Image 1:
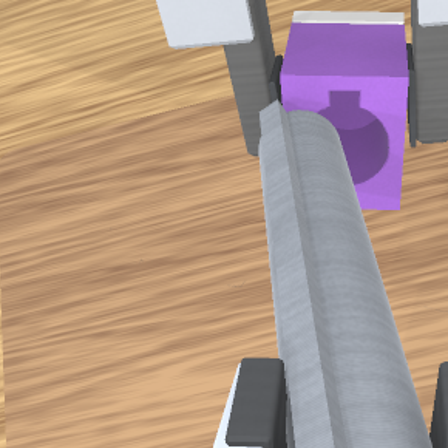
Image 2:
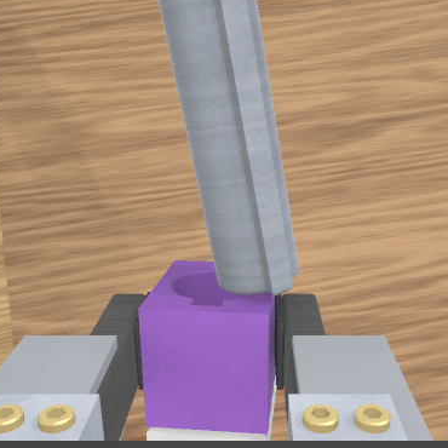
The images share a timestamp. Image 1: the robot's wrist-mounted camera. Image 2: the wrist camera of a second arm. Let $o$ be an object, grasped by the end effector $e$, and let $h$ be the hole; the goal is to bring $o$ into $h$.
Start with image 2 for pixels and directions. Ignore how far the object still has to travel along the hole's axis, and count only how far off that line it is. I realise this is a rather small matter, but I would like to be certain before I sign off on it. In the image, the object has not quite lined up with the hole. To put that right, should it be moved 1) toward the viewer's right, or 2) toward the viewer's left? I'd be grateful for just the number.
2
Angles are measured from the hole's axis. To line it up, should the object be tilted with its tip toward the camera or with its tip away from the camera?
Tilt it 2.5° with its tip toward the camera.
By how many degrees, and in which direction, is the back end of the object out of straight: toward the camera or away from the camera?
2.5°, toward the camera
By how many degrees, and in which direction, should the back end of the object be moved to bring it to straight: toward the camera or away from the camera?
2.5°, away from the camera
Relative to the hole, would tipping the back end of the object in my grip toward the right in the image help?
Yes
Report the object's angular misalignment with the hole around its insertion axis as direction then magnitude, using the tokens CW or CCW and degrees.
CCW 30.5
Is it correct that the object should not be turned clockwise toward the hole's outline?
No
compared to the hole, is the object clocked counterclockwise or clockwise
counterclockwise
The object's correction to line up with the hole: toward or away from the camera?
Away
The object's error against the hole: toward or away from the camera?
Toward
